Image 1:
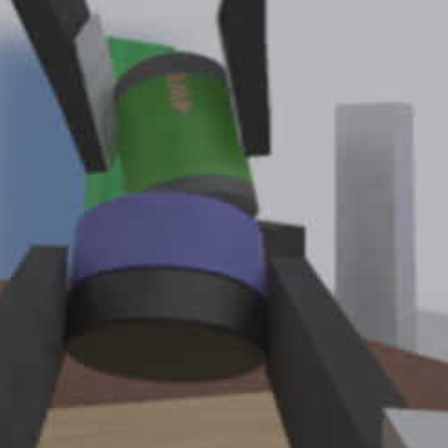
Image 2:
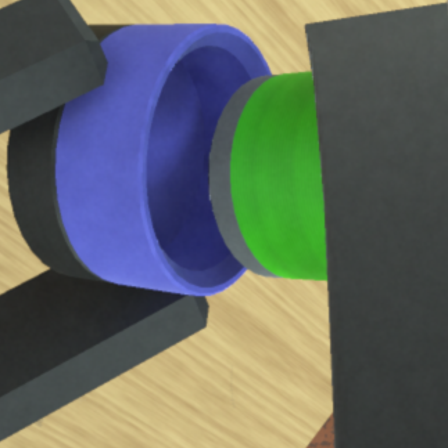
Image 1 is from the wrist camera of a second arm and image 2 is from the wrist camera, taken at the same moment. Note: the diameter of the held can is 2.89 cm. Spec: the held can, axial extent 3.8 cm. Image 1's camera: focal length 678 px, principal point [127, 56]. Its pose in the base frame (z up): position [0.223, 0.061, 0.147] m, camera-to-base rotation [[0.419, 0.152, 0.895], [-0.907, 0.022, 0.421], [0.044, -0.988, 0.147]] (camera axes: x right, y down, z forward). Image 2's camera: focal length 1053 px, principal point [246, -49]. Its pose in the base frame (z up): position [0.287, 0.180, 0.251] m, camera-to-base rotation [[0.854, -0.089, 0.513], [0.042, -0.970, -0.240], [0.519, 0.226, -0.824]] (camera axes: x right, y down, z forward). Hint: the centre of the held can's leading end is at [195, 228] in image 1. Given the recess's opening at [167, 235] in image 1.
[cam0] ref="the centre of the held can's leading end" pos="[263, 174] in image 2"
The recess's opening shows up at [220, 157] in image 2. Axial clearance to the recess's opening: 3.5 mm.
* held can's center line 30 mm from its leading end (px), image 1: [174, 110]
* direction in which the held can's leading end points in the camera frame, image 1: [0.10, 0.81, -0.58]
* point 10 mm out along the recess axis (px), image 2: [281, 161]
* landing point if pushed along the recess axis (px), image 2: [243, 172]
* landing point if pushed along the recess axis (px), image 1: [195, 244]
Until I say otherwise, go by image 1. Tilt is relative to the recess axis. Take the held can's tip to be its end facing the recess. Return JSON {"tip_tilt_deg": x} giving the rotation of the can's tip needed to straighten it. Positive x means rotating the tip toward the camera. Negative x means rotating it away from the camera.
{"tip_tilt_deg": 4}
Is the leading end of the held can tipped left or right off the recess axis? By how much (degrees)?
right, 9°
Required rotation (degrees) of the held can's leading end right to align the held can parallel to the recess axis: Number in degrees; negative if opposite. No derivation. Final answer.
-9
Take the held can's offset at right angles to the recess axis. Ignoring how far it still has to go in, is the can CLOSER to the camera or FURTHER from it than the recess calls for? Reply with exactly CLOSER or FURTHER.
FURTHER
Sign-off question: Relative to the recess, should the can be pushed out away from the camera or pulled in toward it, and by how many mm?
In toward the camera, 3.8 mm
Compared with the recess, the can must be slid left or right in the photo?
Left
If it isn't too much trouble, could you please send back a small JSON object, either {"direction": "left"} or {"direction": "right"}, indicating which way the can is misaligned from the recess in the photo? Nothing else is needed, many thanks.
{"direction": "right"}
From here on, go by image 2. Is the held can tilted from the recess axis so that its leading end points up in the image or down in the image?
down
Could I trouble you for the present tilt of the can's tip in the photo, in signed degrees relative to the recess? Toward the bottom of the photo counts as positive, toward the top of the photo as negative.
+5°
